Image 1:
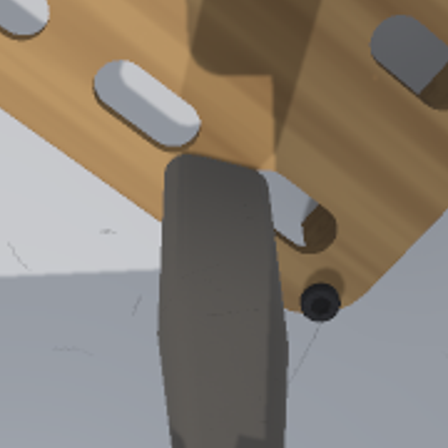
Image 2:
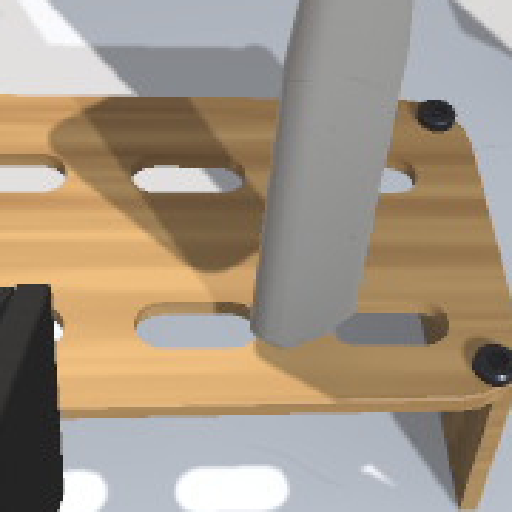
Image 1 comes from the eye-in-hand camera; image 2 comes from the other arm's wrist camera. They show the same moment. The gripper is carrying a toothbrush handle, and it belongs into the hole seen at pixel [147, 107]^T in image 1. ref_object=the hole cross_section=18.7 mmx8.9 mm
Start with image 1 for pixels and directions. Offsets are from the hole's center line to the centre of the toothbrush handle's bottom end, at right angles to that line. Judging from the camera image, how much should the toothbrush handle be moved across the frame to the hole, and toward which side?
11.3 mm toward the left
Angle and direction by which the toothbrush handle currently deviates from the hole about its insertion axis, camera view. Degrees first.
23.8° counterclockwise
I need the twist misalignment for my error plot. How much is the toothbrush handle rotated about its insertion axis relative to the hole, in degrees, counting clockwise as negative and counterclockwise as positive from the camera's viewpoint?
23.8°
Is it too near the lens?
No
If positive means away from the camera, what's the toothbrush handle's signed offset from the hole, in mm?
+10.2 mm
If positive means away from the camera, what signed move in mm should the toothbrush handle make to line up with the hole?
-10.2 mm
